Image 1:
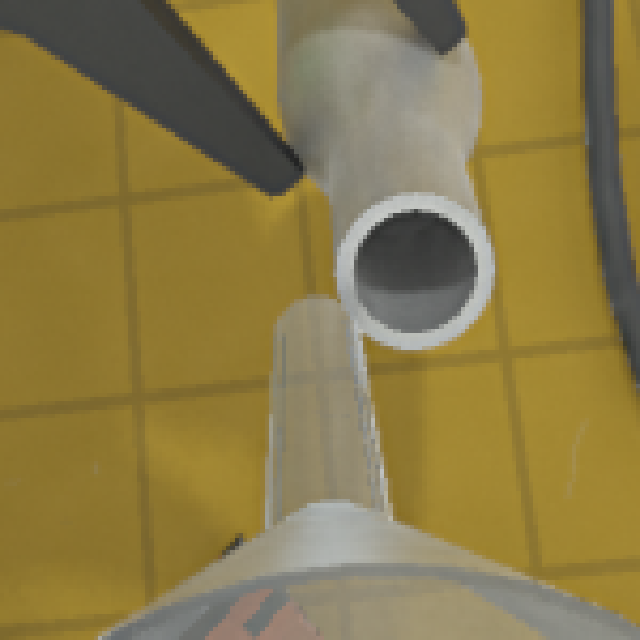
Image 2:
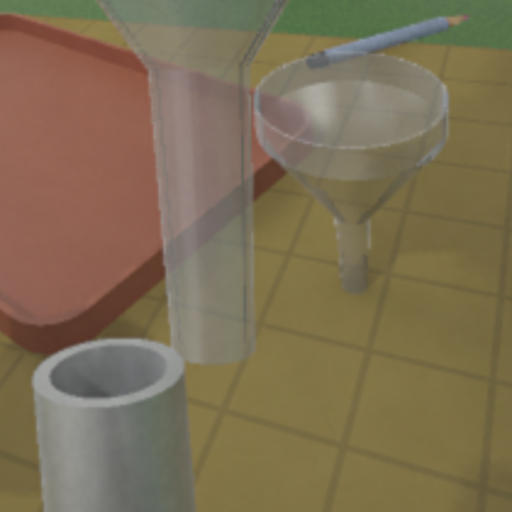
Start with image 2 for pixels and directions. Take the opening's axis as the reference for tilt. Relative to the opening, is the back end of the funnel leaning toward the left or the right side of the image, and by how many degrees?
Toward the right side, 2 degrees

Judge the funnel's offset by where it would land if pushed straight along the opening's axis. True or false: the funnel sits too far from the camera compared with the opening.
False

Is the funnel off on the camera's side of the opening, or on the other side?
the camera's side

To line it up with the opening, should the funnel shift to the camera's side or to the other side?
the other side

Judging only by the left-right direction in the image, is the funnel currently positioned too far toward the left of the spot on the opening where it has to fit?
No

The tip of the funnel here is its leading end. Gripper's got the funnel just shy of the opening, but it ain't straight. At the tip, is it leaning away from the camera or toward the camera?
Toward
